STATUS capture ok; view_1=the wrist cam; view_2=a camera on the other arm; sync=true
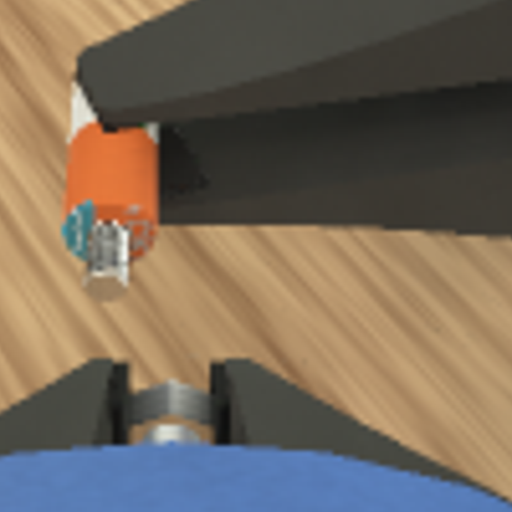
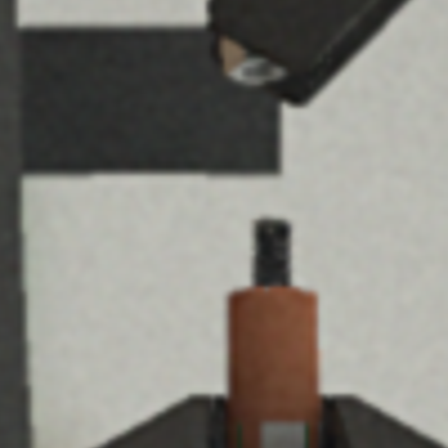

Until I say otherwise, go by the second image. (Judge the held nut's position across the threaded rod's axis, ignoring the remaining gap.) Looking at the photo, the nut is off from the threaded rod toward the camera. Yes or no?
Yes
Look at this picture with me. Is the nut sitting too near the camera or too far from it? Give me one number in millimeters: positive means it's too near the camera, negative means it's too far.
+8 mm
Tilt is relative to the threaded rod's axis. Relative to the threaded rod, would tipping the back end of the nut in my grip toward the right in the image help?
Yes
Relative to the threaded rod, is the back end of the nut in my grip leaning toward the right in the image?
No
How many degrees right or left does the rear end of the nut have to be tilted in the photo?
7° right.
